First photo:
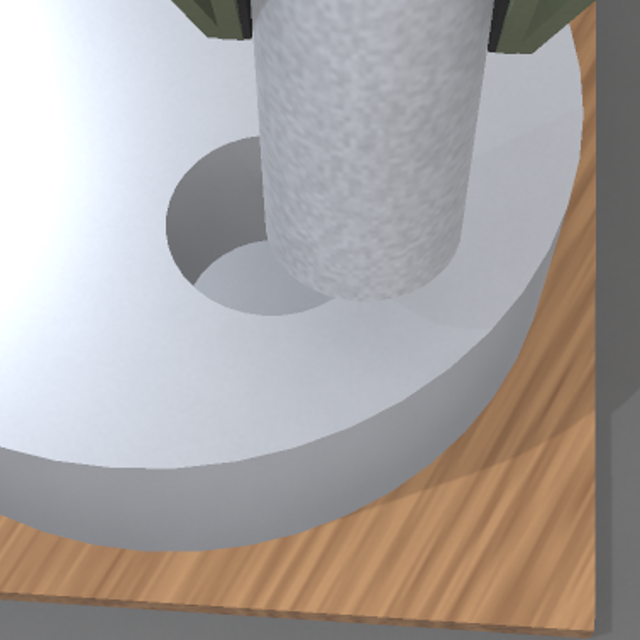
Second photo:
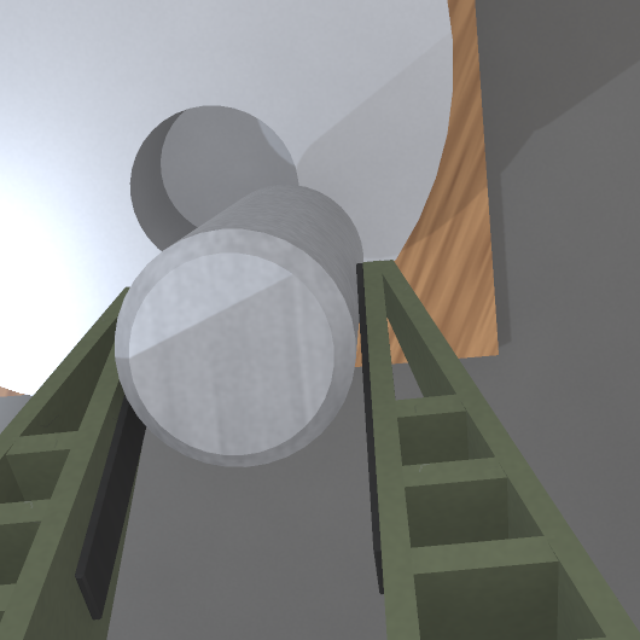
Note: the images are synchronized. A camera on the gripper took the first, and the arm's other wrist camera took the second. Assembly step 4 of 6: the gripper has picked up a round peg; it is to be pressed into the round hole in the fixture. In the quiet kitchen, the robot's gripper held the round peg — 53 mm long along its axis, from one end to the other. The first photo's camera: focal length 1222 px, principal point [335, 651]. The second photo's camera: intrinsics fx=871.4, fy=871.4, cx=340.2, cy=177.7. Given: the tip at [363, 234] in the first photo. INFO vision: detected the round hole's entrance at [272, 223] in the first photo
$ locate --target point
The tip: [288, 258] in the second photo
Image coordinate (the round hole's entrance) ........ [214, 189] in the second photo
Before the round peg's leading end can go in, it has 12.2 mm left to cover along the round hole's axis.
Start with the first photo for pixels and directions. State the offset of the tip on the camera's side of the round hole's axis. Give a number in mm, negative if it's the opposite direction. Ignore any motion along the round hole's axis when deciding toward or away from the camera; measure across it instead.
10.6

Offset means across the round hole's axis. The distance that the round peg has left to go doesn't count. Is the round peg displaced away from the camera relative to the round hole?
No

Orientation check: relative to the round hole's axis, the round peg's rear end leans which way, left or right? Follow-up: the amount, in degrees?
0 degrees

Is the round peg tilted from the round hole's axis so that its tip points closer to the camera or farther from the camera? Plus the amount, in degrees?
closer, 6 degrees

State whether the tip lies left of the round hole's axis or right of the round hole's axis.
right

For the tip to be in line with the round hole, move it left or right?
left
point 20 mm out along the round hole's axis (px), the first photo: [265, 116]
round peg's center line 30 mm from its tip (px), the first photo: [371, 20]
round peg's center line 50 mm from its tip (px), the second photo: [236, 345]
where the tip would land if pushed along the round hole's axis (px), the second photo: [293, 239]
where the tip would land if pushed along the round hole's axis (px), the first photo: [360, 291]

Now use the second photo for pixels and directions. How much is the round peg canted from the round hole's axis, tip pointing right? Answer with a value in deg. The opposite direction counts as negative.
1
